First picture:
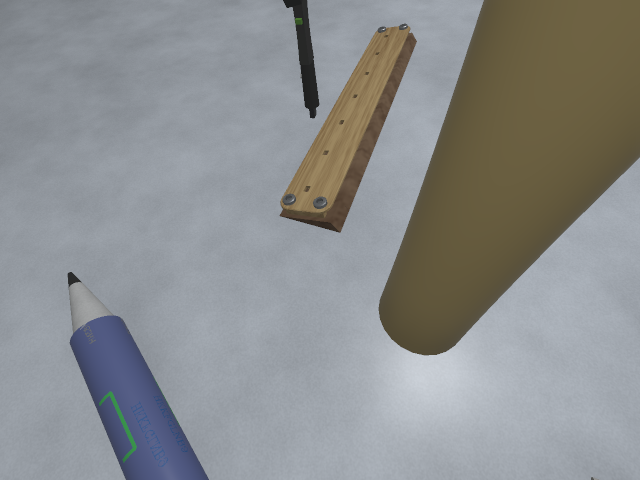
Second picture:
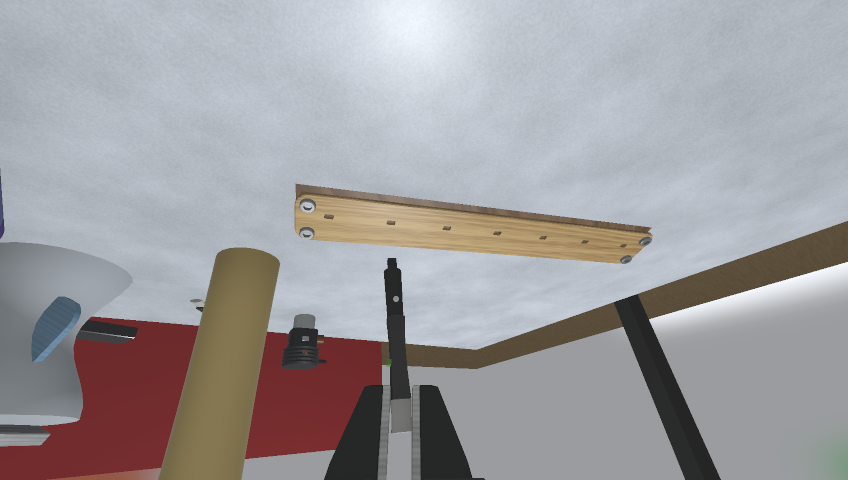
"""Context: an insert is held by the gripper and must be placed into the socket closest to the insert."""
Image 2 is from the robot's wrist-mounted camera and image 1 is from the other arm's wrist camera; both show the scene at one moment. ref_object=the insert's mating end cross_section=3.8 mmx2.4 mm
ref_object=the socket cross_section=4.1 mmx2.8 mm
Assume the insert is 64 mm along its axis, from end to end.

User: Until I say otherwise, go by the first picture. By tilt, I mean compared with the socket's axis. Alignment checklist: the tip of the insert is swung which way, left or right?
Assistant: left
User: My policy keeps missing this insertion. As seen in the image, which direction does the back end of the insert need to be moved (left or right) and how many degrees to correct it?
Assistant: Left, 7 degrees
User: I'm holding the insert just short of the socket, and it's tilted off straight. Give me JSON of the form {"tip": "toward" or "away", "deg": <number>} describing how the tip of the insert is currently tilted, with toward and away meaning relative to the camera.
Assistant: {"tip": "away", "deg": 4}
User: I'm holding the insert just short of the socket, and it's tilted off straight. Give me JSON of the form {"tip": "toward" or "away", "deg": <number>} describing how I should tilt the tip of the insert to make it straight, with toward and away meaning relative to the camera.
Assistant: {"tip": "toward", "deg": 4}
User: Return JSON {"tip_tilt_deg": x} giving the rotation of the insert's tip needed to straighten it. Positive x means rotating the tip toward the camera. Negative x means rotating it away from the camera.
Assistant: {"tip_tilt_deg": 4}
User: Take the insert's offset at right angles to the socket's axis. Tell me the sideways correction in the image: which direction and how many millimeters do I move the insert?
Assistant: Right, 1.3 mm
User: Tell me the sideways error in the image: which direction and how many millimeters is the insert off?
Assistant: Left, 1.3 mm
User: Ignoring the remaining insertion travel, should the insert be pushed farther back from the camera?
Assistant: Yes.
